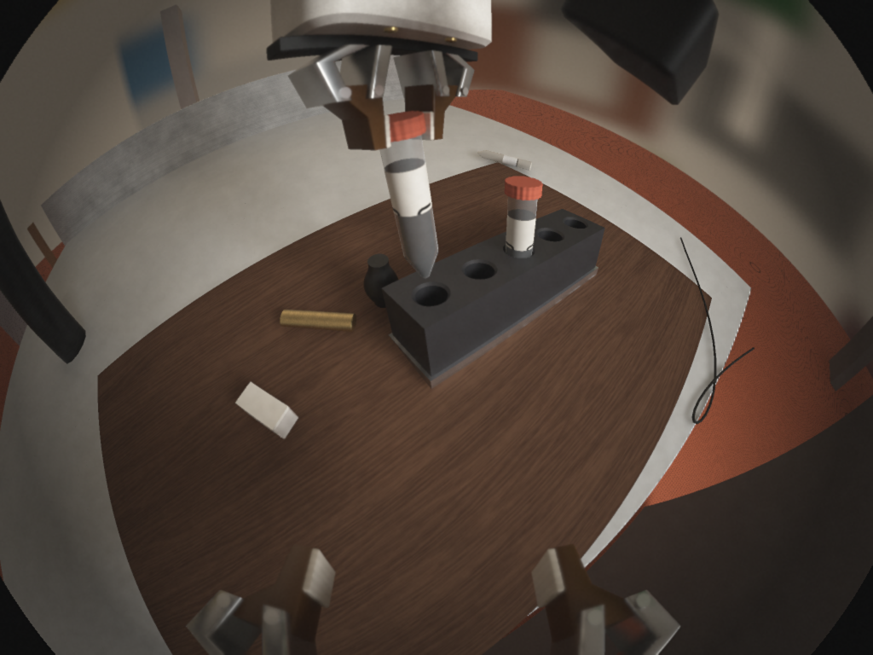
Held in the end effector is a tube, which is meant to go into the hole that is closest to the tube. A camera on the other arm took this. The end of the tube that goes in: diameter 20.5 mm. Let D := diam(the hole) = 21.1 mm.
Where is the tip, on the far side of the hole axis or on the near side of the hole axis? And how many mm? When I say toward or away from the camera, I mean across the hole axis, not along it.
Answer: Far side, 6.8 mm
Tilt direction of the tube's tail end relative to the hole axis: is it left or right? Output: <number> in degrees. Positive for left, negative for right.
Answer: 3
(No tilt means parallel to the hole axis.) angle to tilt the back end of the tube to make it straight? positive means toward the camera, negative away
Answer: -5°
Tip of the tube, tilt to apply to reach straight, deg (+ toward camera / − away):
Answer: 5°
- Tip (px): [425, 275]
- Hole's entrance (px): [430, 293]
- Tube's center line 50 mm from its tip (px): [412, 204]
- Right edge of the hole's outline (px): [447, 291]
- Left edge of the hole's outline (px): [414, 295]
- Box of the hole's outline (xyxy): [414, 283, 447, 304]
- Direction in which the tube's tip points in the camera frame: [0.12, 0.64, 0.76]
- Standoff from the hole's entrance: 9.3 mm
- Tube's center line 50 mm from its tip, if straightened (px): [416, 200]
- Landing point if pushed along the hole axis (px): [426, 287]
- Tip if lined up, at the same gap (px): [429, 281]
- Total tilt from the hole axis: 6 degrees
